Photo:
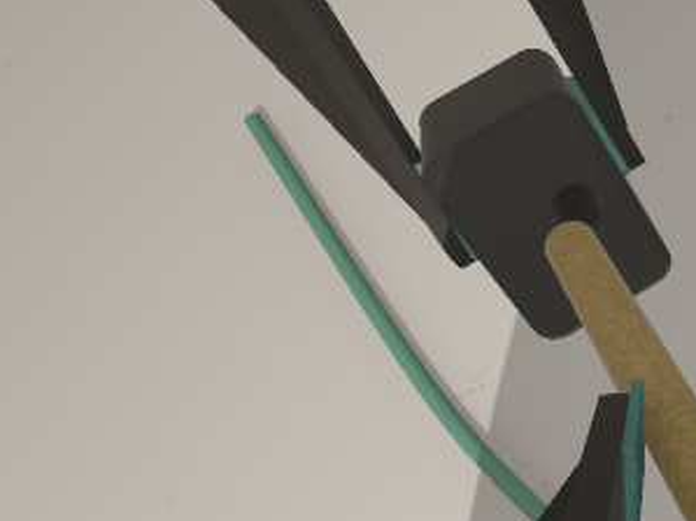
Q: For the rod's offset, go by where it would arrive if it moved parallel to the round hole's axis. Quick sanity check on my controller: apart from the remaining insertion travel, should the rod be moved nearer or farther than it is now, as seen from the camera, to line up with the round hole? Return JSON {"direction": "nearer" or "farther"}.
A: {"direction": "farther"}
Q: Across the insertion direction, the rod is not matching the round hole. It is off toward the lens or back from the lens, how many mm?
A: Toward the lens, 0.9 mm.
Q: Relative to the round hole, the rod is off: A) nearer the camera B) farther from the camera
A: A
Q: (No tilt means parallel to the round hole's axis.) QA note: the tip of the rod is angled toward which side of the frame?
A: Left
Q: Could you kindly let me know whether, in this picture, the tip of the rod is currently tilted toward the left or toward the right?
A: The tip is tilted toward the left.
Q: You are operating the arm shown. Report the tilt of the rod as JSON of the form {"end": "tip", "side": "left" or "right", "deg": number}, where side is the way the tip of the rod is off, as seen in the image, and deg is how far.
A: {"end": "tip", "side": "left", "deg": 5.3}
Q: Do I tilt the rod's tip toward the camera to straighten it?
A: No.
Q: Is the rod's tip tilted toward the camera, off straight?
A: Yes.
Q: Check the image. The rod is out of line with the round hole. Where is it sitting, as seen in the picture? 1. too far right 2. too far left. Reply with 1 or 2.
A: 2
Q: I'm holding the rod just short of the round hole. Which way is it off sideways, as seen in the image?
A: Left.
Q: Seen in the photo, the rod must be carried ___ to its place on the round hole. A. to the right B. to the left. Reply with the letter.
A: A
